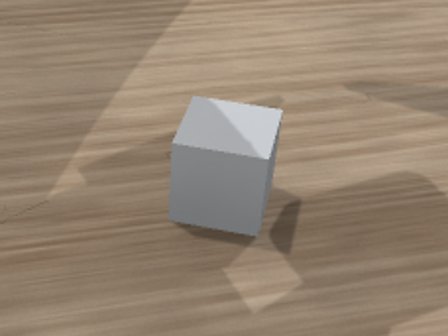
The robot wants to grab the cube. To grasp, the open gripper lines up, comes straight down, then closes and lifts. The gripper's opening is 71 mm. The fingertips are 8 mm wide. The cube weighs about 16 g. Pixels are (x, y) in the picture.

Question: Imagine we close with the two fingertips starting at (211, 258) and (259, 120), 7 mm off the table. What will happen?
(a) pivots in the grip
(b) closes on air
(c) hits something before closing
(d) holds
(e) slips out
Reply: d
